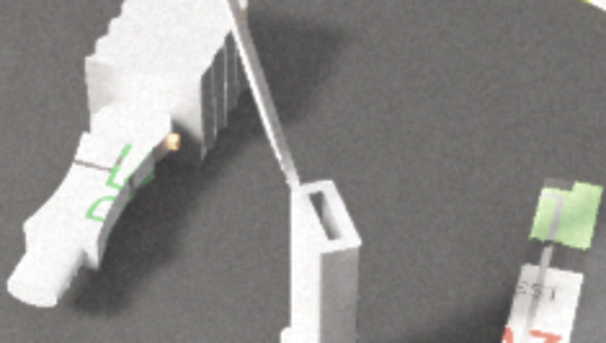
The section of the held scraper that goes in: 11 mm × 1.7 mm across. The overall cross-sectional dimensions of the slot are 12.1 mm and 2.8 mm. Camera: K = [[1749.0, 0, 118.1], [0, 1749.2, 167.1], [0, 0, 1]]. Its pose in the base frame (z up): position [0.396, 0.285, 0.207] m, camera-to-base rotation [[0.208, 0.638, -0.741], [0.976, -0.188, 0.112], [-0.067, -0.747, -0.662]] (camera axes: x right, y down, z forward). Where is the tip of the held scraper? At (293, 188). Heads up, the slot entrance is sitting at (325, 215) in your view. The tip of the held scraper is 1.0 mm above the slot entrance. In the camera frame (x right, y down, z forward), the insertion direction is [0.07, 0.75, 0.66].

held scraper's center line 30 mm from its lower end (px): (250, 59)
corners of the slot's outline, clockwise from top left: (306, 193), (322, 190), (344, 238), (328, 241)
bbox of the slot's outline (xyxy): [306, 190, 344, 241]
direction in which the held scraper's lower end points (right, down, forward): [0.29, 0.68, 0.67]
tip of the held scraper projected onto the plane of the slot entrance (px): (293, 192)
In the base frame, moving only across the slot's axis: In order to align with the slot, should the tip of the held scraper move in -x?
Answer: no
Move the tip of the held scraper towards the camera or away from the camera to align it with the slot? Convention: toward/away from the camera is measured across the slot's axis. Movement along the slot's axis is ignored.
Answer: towards
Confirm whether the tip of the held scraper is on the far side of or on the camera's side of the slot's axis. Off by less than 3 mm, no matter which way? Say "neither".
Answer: far side
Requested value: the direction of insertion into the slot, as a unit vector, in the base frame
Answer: [0.00, 0.00, -1.00]
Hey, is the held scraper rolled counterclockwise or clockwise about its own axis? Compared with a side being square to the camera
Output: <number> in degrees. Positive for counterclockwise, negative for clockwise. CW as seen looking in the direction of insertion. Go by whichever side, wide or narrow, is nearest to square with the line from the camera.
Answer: +3.4
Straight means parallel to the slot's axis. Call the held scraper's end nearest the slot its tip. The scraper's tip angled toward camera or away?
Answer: away
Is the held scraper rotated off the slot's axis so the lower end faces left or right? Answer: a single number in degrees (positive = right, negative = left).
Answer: +12.9
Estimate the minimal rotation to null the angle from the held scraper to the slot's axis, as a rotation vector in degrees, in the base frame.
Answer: [-14, 0, 0]
